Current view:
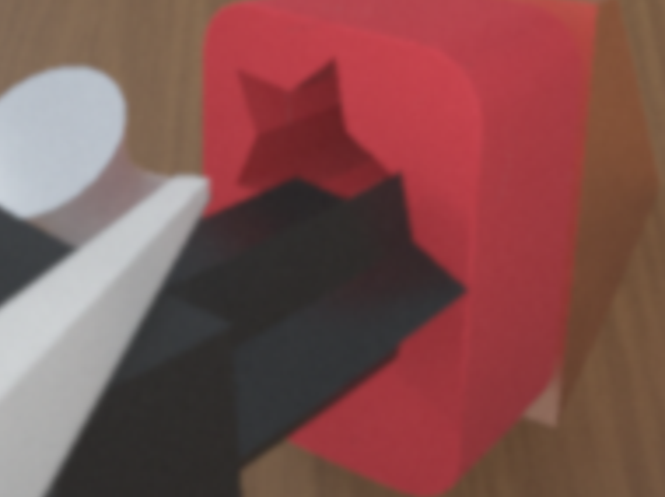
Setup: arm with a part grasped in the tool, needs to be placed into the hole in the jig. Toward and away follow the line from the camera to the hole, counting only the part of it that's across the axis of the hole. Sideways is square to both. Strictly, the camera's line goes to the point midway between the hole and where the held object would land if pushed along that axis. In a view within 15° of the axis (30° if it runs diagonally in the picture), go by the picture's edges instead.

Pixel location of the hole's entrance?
(303, 151)
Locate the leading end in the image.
(372, 257)
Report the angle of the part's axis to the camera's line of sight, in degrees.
42.6 degrees
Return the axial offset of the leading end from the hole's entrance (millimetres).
1 mm
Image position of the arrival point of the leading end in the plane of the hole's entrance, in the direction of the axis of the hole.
(376, 254)
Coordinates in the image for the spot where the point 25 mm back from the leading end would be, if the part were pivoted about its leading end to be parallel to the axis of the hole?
(280, 311)
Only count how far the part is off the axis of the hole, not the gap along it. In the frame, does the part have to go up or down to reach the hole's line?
It has to go up in the frame.
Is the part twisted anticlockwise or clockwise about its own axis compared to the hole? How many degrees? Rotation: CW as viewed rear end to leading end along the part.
Anticlockwise, 0.8 degrees
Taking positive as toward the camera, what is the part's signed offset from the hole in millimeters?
+3 mm
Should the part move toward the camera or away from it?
away
